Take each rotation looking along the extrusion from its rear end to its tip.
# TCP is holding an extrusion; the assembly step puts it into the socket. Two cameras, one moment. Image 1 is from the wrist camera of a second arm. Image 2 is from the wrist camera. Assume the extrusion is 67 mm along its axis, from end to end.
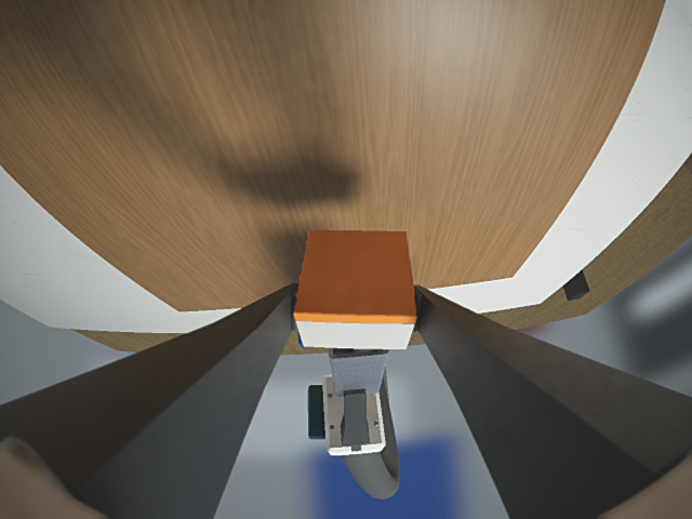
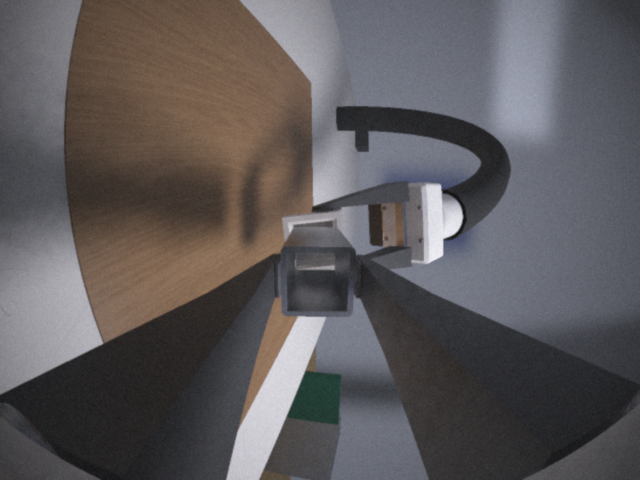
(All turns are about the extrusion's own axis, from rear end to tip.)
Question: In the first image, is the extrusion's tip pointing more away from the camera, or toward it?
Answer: toward
